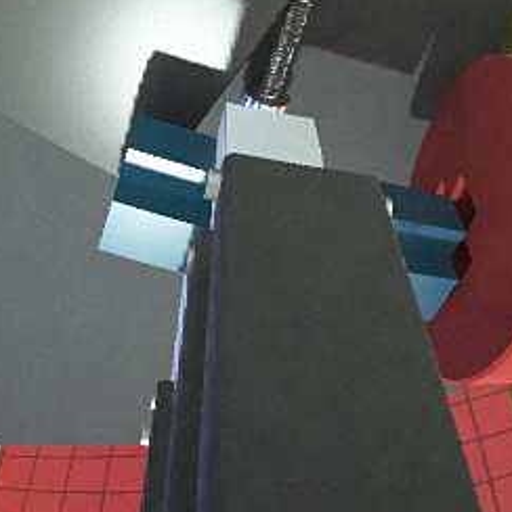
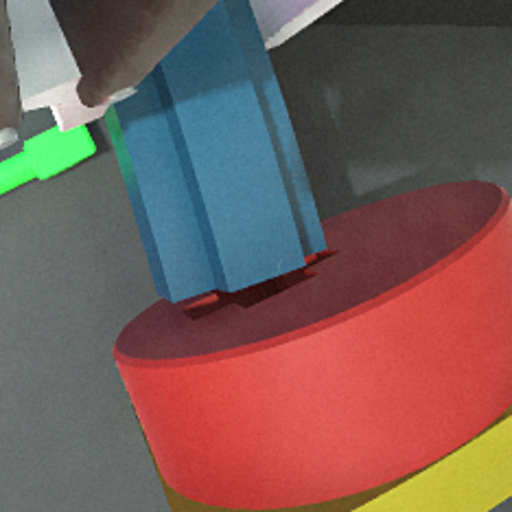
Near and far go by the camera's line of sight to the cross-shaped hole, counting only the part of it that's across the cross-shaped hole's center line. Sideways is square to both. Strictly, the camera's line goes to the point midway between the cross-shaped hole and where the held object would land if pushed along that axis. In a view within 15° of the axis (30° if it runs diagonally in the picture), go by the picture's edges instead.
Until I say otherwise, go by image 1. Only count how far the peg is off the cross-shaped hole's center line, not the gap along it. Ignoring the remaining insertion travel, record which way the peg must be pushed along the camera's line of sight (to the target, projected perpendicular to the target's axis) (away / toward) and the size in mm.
Away, 1 mm

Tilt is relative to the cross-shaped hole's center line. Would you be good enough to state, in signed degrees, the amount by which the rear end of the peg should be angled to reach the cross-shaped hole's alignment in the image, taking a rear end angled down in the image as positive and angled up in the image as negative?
+5°

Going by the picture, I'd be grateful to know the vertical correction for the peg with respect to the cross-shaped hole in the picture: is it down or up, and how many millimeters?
Up, 5 mm

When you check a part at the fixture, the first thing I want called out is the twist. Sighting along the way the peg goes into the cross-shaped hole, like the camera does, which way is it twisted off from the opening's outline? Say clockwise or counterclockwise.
counterclockwise

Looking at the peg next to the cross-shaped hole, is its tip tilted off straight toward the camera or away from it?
Its tip is tilted off away from the camera.

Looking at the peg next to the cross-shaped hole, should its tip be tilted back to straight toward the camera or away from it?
Its tip should be tilted back toward the camera.
